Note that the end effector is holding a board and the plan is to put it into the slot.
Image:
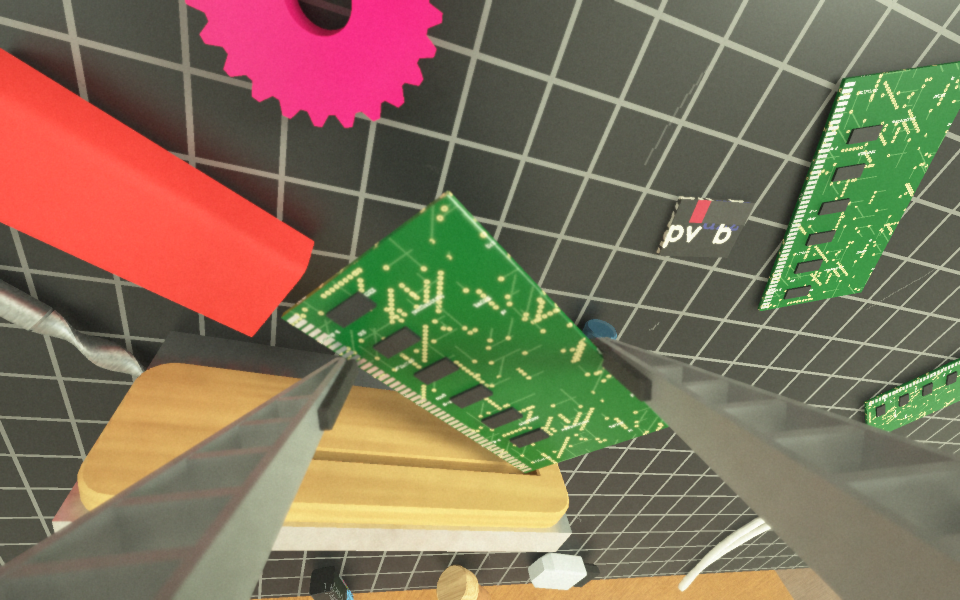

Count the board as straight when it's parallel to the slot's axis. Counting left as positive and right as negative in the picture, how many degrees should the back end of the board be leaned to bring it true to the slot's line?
32°
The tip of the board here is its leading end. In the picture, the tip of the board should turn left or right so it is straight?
right
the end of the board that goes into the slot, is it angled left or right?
left
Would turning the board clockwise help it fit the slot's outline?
No.
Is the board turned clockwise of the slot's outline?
Yes.
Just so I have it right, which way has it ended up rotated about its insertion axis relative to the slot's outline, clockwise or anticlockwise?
Clockwise
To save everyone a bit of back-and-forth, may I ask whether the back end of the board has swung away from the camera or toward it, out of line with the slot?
Toward
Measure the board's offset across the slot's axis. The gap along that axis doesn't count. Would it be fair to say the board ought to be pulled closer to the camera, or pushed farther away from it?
pushed
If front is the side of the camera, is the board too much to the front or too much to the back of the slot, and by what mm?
Too much to the front, 1.6 mm.
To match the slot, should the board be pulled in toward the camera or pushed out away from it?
Pushed out
